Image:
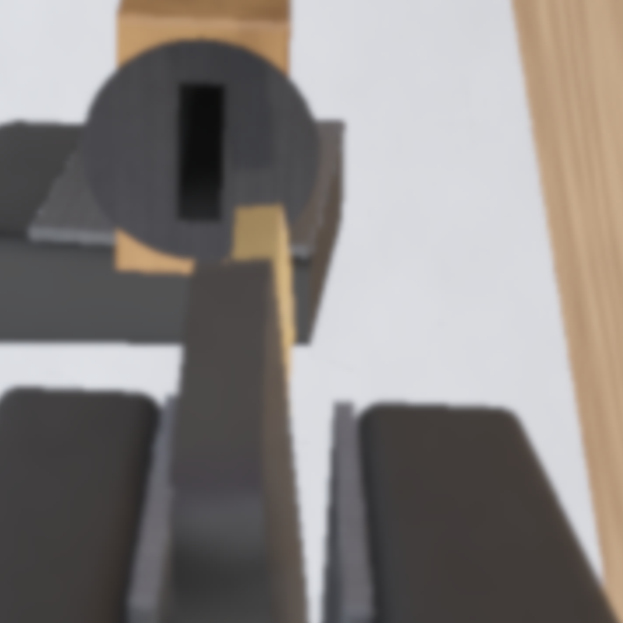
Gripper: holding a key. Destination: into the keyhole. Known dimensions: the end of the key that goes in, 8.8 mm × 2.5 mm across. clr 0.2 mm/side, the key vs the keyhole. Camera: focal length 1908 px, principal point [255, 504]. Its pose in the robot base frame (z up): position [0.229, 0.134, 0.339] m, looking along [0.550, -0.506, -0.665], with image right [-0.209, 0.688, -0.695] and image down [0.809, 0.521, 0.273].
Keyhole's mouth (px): [200, 153]
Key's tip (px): [267, 253]
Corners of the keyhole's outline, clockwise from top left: [178, 81], [226, 83], [222, 222], [176, 220]
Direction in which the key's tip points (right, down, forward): [0.02, -0.56, 0.83]
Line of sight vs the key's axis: 26.4 degrees
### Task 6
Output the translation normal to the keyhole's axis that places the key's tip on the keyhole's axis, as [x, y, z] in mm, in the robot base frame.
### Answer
[-2.0, -3.4, 3.3]
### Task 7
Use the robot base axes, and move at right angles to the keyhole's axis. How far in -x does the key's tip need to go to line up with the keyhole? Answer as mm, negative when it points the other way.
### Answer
2
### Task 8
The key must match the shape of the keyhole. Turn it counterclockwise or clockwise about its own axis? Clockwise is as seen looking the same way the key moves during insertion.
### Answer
Clockwise
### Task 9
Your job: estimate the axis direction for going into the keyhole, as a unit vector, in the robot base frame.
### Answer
[0.00, -0.69, -0.72]
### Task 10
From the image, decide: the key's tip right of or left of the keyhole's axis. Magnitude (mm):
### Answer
Right, 4 mm
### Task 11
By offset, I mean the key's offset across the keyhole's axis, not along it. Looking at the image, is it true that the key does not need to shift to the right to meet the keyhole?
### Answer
Yes
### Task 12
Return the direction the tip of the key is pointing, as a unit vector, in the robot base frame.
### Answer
[0.00, -0.69, -0.72]
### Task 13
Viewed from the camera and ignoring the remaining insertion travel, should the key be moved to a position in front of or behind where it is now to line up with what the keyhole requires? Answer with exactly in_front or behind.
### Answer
in_front
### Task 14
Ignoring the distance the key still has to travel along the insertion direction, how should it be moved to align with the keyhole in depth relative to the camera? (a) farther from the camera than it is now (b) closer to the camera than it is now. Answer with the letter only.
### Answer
b
